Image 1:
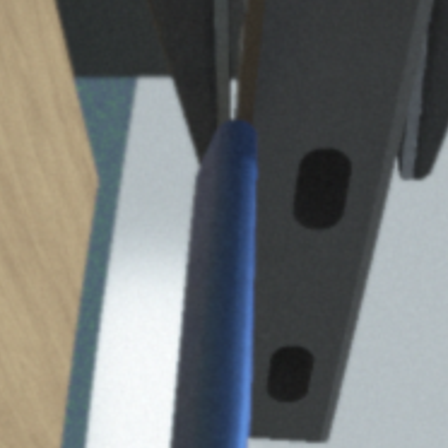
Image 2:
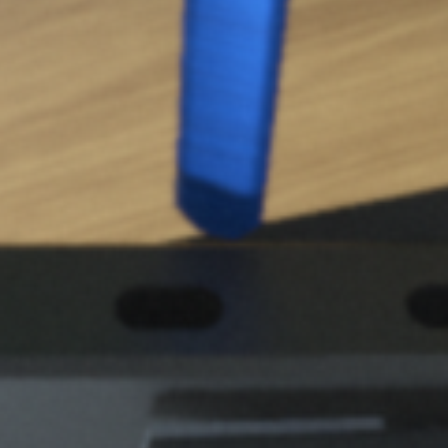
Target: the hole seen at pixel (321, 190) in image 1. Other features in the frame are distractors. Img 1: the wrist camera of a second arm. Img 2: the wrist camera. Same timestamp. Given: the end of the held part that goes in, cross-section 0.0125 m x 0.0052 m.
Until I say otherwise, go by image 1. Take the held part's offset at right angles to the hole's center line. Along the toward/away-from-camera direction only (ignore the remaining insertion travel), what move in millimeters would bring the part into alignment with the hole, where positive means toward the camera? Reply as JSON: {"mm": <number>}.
{"mm": -8.3}

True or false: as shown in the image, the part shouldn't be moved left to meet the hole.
True

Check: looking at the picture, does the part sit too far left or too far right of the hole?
Too far left

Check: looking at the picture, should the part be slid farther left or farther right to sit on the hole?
Farther right

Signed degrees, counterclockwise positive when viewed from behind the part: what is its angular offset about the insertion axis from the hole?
-18

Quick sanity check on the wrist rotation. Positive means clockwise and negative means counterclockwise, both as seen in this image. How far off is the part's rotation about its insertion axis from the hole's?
18°

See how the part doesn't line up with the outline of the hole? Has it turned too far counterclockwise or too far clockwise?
clockwise
